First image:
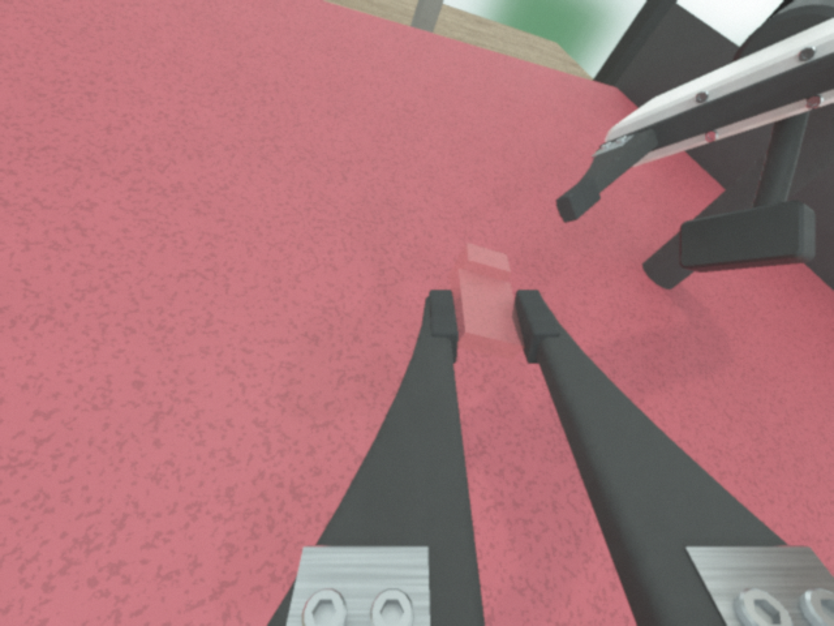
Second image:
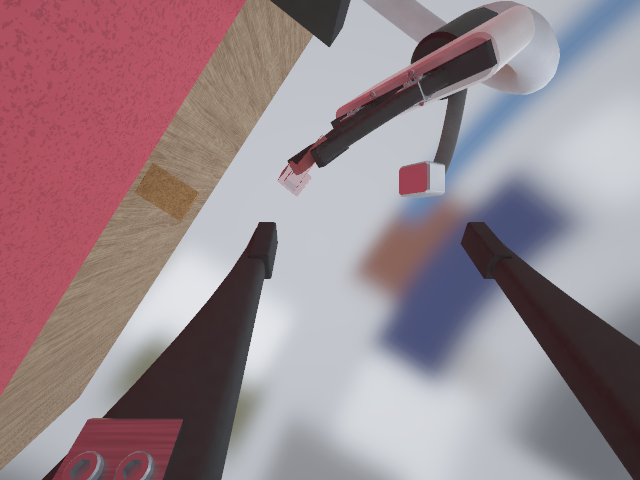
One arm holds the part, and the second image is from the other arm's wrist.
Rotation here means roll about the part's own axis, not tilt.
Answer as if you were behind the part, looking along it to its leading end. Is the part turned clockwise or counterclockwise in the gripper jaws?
Clockwise
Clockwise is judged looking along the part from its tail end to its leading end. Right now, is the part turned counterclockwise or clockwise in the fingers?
Clockwise
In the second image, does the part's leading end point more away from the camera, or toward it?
Toward
